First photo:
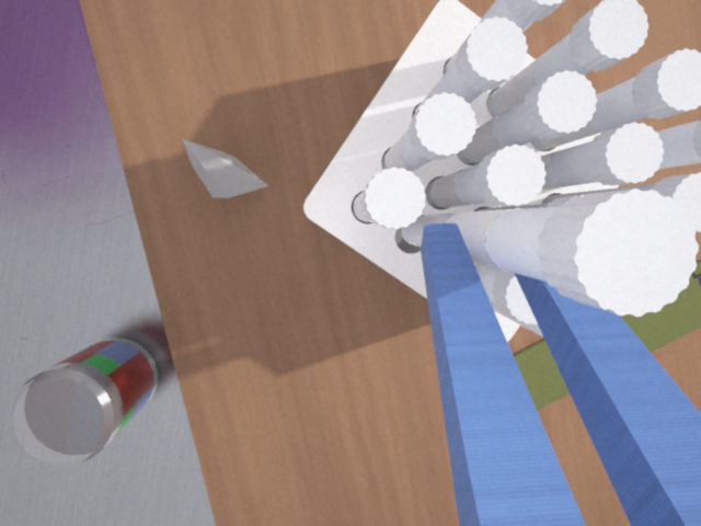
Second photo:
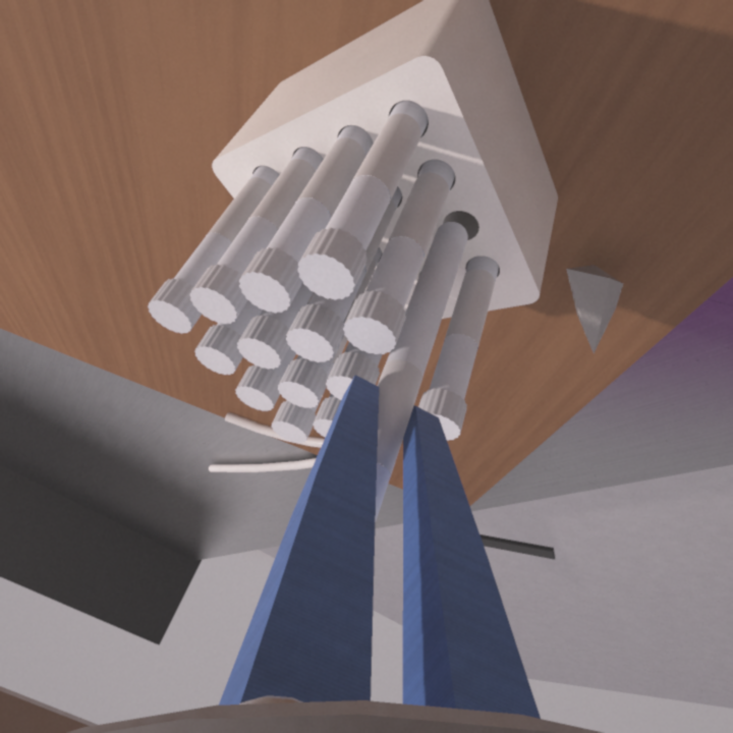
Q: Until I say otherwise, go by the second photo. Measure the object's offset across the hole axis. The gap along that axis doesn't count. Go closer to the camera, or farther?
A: Closer.
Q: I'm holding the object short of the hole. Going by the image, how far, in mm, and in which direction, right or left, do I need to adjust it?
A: 1.4 mm, right
